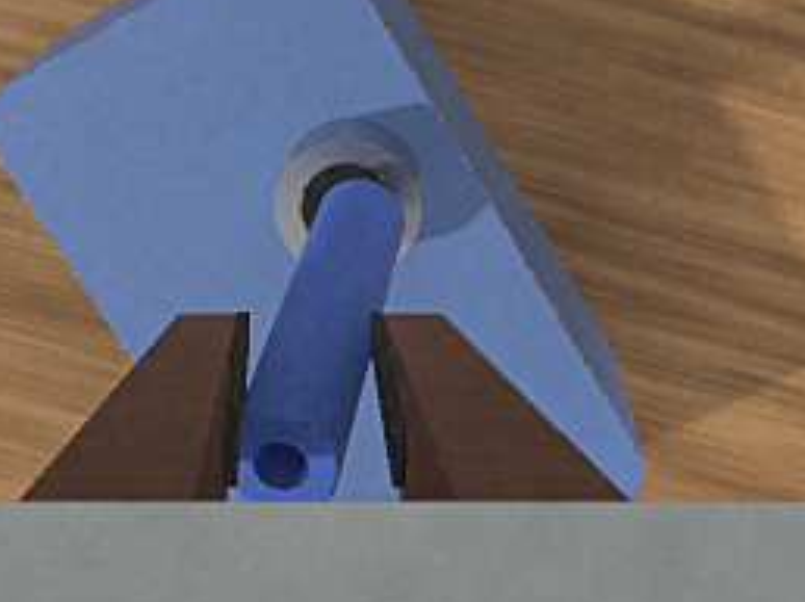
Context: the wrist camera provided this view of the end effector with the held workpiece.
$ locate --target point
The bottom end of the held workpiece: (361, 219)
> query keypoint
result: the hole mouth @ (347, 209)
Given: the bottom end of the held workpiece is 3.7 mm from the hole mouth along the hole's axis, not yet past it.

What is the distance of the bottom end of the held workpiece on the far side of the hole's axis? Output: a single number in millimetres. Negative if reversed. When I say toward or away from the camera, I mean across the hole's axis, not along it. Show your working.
Tip at (361, 219), hole at (347, 209)
Gap along the axis ≈ 3.7 mm
Pushed straight in, it lands at (363, 209)
Its miss has a component of 2.6 px to the near side
Scale that way ≈ 7.01 px/mm
Offset = 2.6 / 7.01 = 0.4 mm
So: -0.4

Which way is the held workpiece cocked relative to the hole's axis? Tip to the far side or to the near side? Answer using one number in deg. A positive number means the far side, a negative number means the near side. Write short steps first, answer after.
Tip at (361, 219)
50 mm back along its center line: (290, 435)
If it were straight, that would be at (337, 392)
The difference has a component of 52.9 px to the far side
At about 9.05 px/mm, that's 52.9 / 9.05 = 5.8 mm
Its tail end leans asin(5.8 / 50) = 7° that way, so its tip points to the near side
So: -7

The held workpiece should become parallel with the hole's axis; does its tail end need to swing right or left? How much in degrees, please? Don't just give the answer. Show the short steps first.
Tip at (361, 219)
50 mm back along its center line: (290, 435)
If it were straight, that would be at (337, 392)
The difference has a component of 39.2 px left
At about 10.02 px/mm, that's 39.2 / 10.02 = 3.9 mm
Its tail end leans asin(3.9 / 50) = 4° that way, so its tip points right
So: Right, 4°
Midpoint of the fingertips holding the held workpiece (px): (310, 332)
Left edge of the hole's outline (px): (301, 202)
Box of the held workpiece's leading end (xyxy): [318, 179, 404, 258]
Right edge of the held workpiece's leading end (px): (404, 227)
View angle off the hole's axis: 20°
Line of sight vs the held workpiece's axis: 27°
